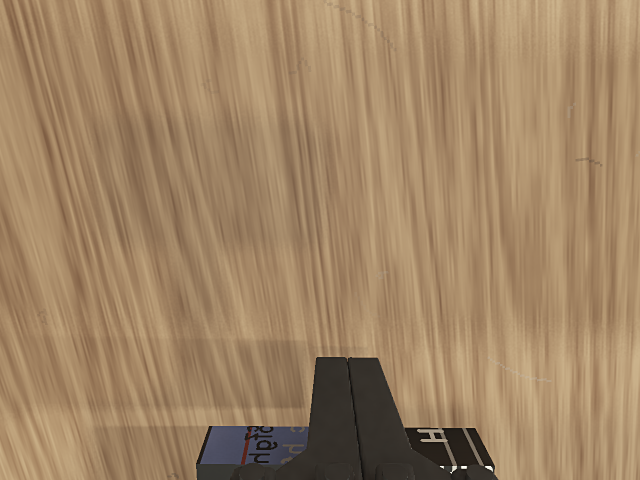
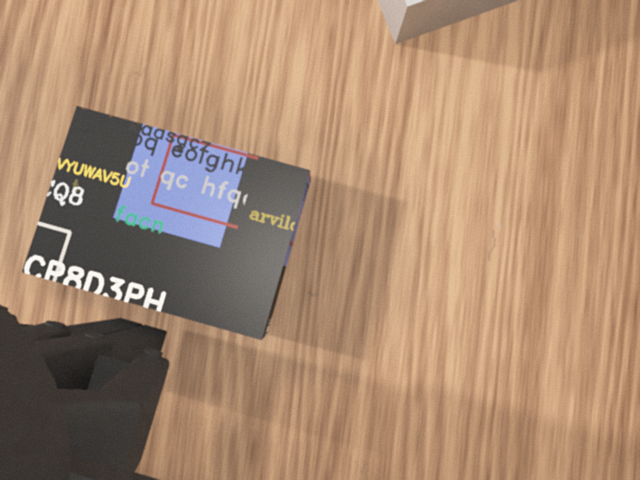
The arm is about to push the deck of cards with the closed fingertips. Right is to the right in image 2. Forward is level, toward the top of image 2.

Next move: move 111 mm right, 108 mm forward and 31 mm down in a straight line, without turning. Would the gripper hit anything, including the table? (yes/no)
yes
